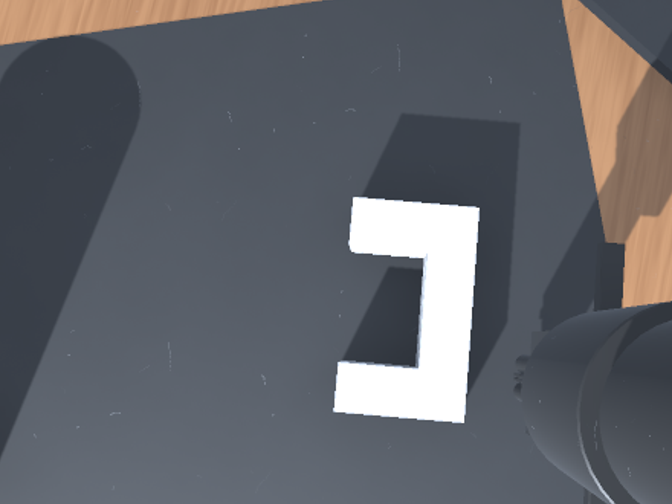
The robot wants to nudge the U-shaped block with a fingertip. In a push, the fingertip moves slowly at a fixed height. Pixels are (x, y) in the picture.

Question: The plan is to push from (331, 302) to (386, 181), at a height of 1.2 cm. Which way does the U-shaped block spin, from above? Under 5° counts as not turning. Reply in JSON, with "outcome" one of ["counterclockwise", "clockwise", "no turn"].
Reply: {"outcome": "clockwise"}
